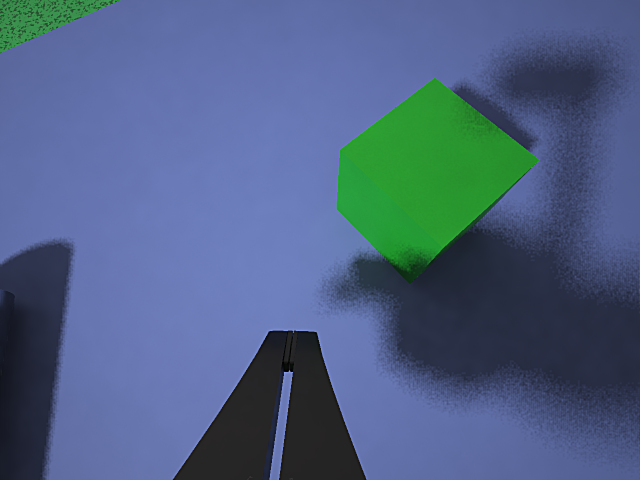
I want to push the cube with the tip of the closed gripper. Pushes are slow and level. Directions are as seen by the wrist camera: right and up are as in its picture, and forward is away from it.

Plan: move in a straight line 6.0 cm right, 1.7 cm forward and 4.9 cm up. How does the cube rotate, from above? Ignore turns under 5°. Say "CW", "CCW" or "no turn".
CCW
